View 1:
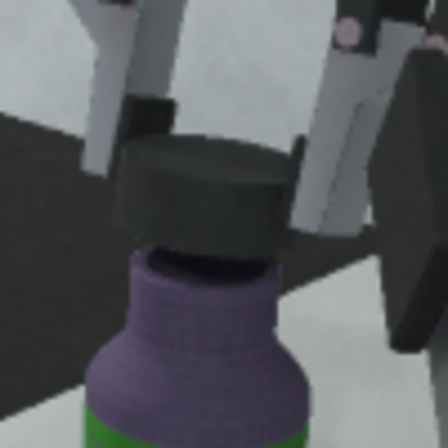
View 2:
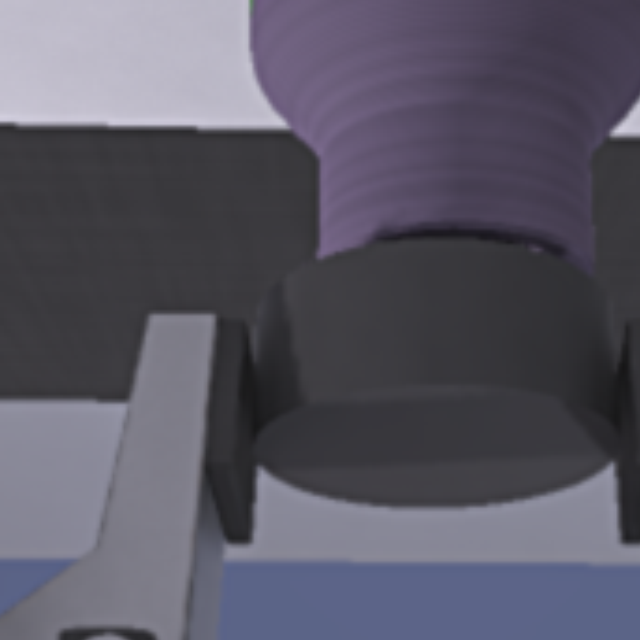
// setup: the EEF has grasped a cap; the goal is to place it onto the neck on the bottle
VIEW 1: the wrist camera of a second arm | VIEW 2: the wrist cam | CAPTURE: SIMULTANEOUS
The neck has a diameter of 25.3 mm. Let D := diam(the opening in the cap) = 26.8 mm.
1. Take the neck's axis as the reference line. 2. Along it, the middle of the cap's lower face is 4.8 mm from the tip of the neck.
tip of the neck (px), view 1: (206, 263)
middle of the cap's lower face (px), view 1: (206, 230)
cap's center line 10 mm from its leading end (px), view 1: (213, 173)
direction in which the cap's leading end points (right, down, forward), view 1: [-0.09, 0.96, 0.28]
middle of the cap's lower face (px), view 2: (434, 320)
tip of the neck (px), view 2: (456, 280)
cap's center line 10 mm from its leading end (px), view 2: (436, 423)
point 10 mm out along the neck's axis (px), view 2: (457, 383)
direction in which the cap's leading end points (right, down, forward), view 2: [-0.02, -0.94, 0.34]
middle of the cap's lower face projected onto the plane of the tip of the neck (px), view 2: (434, 270)
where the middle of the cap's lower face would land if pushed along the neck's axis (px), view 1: (204, 256)

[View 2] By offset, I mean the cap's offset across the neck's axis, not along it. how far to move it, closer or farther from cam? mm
farther, 2.5 mm

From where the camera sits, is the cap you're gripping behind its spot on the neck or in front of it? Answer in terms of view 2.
In front

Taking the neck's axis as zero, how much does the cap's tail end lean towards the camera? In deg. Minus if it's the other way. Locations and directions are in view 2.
5

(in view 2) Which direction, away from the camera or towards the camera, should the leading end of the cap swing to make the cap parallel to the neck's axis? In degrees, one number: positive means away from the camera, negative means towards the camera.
-5

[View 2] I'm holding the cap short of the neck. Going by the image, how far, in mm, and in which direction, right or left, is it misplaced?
2.0 mm, left

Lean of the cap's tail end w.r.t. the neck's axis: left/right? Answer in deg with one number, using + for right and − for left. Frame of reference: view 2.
1
